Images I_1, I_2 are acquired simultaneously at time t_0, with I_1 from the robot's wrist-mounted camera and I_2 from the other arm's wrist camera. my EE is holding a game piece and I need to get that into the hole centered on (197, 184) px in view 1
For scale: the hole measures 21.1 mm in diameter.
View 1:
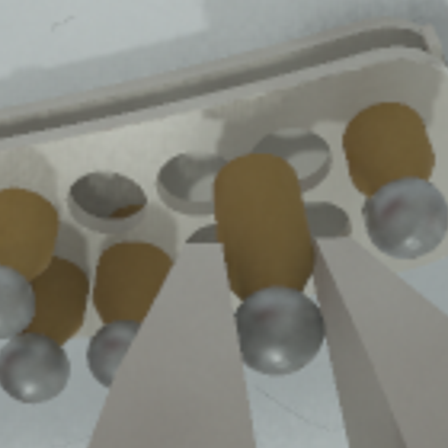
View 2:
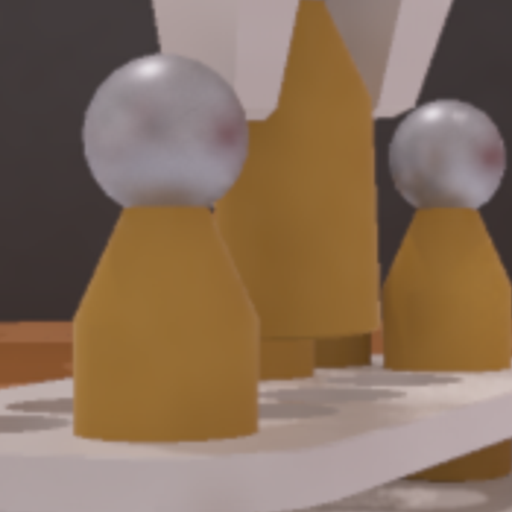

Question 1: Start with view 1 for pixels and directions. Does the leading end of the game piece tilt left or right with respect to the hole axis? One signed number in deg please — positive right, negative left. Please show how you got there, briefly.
Leading end at [255, 186]
50 mm back along its center line: [276, 328]
If it were straight, that would be at [263, 327]
The difference has a component of 13.0 px right
At about 5.05 px/mm, that's 13.0 / 5.05 = 2.6 mm
Its back end leans asin(2.6 / 50) = 3° that way, so its leading end points left
Answer: -3

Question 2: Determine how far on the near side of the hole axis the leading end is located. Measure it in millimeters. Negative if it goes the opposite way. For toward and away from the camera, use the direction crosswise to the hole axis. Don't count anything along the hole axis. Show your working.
View 1: leading end at [255, 186], hole at [197, 184]
View 2: leading end at [300, 332], hole at [331, 394]
Let g be the gap along the axis, d the offset away from view 1's camera, and s the offset to the right in view 1
s ≈ 14.4 mm
In view 1 it looks 0.2 mm out along the axis: 0.59 g + 0.81 d - 0.04 s = 0.2
In view 2 it looks 8.0 mm out along the axis: 1.0 g + 0.06 d - 0.07 s = 8.0
Solving: g = 9.4 mm, d = -5.9 mm
Answer: 5.9

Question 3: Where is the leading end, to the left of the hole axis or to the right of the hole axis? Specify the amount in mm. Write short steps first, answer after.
Leading end at [255, 186], hole at [197, 184]
Gap along the axis ≈ 9.5 mm
Pushed straight in, it lands at [254, 164]
Its miss has a component of 57.4 px right
Scale that way ≈ 3.98 px/mm
Offset = 57.4 / 3.98 = 14.4 mm
Answer: right, 14.4 mm

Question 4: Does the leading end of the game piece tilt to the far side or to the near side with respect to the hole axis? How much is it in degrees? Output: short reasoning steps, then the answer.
Leading end at [255, 186]
50 mm back along its center line: [276, 328]
If it were straight, that would be at [263, 327]
The difference has a component of 1.4 px to the far side
At about 3.37 px/mm, that's 1.4 / 3.37 = 0.4 mm
Its back end leans asin(0.4 / 50) = 0° that way
Answer: 0°
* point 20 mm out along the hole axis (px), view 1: [195, 232]
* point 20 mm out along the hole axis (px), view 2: [330, 249]
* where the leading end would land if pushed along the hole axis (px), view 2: [300, 405]

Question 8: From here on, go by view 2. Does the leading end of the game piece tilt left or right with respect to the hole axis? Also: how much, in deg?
right, 2°
